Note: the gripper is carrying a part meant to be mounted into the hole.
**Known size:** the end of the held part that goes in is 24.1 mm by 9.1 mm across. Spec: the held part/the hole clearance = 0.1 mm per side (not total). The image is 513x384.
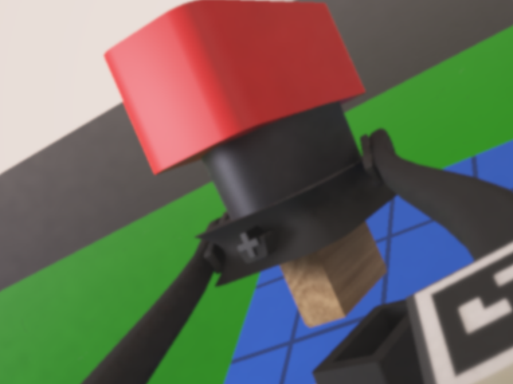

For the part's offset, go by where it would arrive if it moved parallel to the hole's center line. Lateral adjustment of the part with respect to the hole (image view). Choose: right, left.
Right
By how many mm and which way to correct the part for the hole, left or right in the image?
2.9 mm right
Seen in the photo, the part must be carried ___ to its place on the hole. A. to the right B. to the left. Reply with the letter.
A
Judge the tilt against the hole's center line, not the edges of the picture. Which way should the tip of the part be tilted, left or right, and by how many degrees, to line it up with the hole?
Left, 3 degrees
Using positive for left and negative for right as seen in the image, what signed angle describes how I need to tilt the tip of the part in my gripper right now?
3°
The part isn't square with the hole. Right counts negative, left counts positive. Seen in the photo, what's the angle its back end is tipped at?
3°
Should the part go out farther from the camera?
No
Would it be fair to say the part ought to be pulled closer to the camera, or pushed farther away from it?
pulled
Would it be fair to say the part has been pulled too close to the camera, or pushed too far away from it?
pushed
